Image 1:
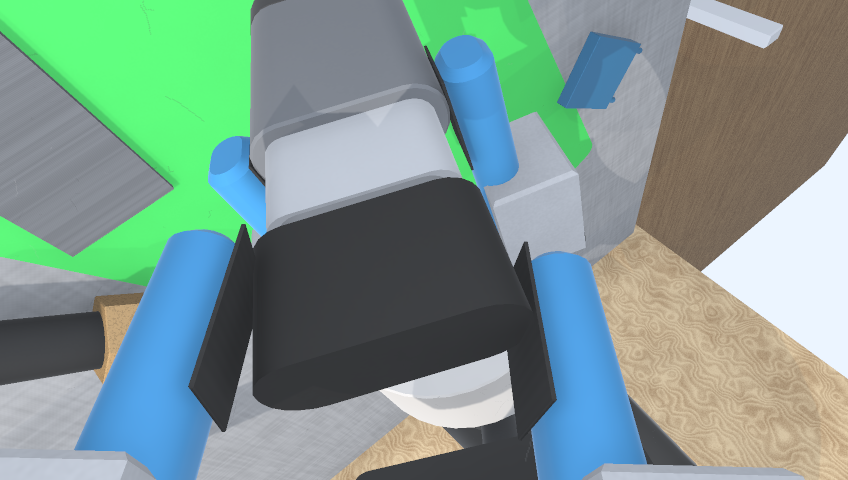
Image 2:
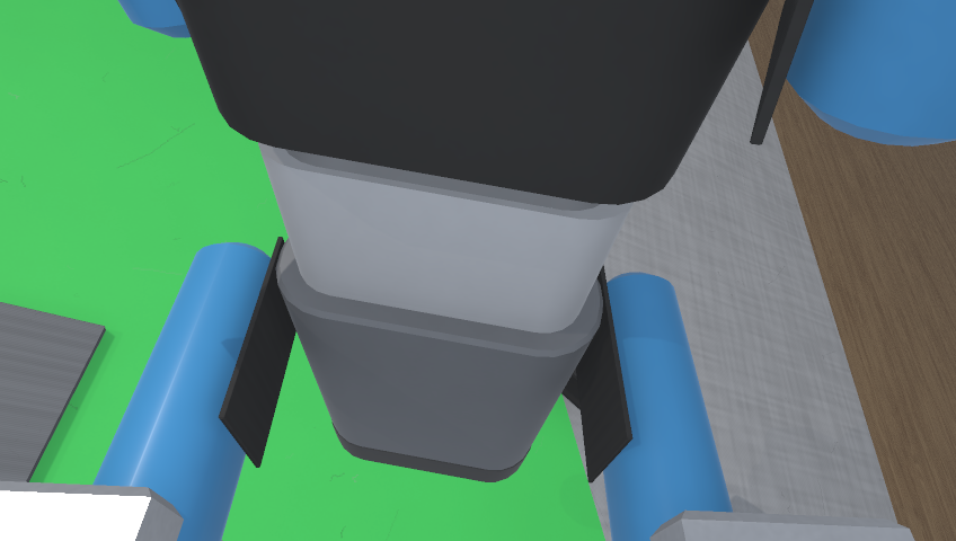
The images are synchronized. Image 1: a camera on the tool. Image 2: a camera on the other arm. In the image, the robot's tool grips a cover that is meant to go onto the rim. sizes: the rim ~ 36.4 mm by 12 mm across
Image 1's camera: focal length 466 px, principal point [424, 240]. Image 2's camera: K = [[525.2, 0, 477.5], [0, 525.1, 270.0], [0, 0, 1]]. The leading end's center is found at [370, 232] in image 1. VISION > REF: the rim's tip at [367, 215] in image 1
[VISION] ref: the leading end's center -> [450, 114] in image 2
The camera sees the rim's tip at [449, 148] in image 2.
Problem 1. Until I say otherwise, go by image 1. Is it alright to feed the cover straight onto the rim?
Yes. It's lined up and straight, so push it straight on.
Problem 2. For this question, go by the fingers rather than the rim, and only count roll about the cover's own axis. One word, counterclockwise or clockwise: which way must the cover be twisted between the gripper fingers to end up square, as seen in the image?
clockwise
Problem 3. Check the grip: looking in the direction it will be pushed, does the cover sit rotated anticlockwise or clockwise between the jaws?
It sits rotated anticlockwise between the jaws.
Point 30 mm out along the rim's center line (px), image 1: [399, 371]
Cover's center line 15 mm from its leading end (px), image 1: [385, 304]
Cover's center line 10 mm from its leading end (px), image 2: [457, 4]
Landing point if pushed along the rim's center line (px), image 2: [448, 148]
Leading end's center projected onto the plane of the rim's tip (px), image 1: [367, 215]
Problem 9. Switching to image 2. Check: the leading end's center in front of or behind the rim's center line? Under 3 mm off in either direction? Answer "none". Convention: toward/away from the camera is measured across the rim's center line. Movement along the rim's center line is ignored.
none
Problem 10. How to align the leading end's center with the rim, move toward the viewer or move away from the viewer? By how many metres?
0.0001 m toward
